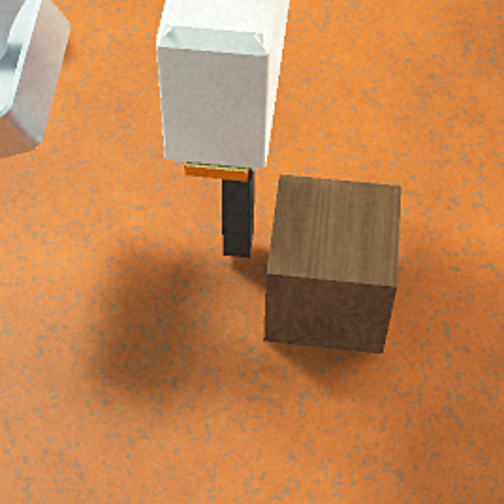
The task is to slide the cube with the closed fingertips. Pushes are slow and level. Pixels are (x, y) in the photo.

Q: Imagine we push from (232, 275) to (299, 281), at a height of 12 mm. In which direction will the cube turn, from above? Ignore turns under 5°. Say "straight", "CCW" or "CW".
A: straight
